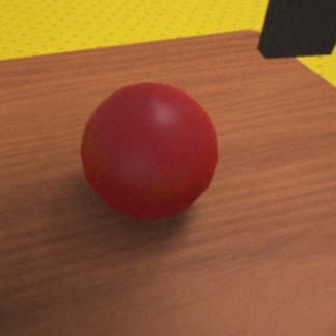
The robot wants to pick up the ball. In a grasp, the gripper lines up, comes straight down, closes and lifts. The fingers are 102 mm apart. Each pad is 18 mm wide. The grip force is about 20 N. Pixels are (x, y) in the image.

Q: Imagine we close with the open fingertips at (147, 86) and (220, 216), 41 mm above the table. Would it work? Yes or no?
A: Yes
